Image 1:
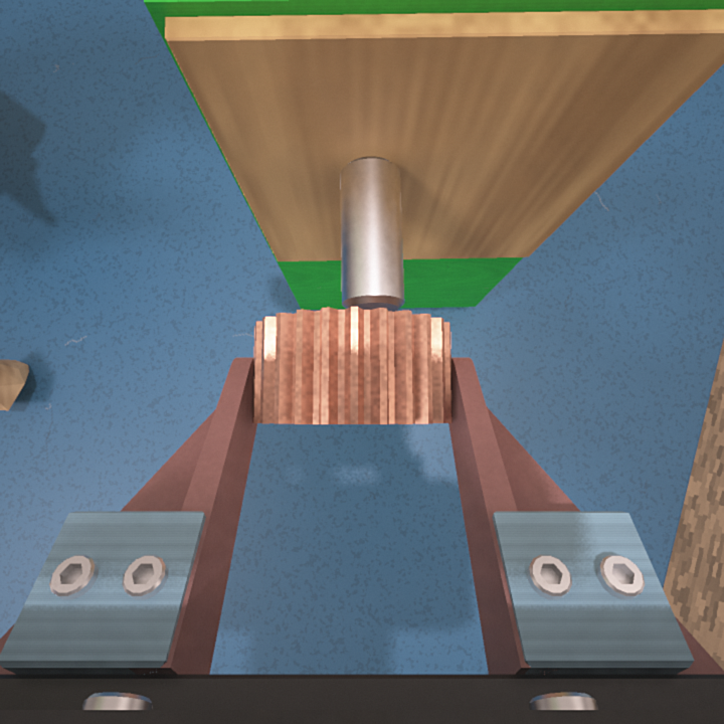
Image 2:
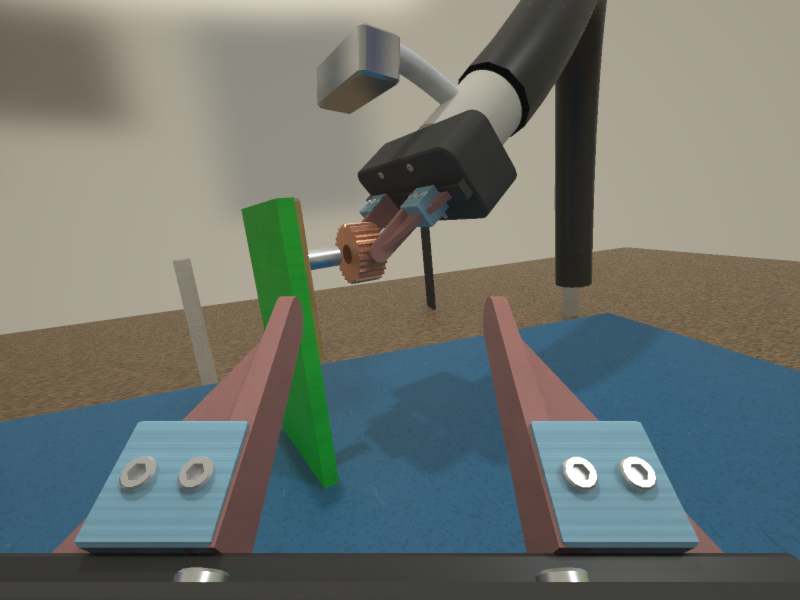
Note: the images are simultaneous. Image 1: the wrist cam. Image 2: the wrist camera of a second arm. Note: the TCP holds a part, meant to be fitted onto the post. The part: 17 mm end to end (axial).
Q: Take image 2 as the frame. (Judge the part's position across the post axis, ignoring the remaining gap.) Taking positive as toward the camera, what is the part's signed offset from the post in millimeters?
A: +4 mm
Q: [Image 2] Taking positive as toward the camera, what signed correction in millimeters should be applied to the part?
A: -4 mm
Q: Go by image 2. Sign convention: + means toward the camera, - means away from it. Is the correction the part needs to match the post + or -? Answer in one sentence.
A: The correction is -.
